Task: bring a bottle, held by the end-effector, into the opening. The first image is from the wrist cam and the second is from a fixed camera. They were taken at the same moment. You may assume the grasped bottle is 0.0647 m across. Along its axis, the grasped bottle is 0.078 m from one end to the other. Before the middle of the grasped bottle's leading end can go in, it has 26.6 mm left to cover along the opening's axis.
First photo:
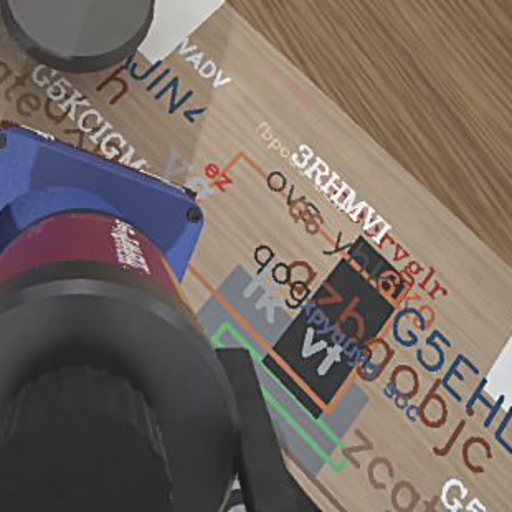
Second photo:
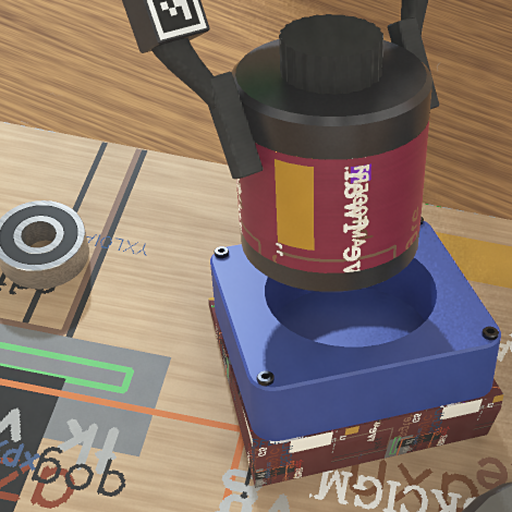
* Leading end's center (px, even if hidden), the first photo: (81, 298)
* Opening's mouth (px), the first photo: (58, 267)
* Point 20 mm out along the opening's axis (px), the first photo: (55, 288)
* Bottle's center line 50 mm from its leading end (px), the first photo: (80, 393)
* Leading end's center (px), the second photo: (330, 240)
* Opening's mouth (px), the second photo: (350, 289)
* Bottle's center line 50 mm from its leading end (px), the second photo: (330, 116)
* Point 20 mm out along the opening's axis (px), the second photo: (351, 247)
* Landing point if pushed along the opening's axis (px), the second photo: (329, 297)
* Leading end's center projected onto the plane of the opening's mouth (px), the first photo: (82, 270)
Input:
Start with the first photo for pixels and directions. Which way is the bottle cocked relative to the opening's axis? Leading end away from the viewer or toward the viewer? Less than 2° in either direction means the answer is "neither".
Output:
neither
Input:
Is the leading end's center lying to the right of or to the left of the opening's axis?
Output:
Right
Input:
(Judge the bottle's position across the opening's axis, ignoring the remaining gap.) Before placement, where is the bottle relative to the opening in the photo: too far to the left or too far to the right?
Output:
It's too far to the right.
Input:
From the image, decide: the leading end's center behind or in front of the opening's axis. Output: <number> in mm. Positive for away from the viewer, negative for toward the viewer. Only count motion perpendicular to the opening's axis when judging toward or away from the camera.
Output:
+0.1
